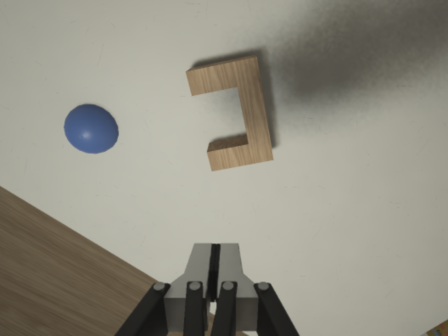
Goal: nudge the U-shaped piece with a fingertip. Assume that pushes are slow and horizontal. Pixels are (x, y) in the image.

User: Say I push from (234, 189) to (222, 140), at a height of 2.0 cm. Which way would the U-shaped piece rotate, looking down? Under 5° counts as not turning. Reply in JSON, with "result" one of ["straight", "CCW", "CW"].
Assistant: {"result": "CW"}

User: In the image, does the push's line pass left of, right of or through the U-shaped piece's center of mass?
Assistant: Left of it

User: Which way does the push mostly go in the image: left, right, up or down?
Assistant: up
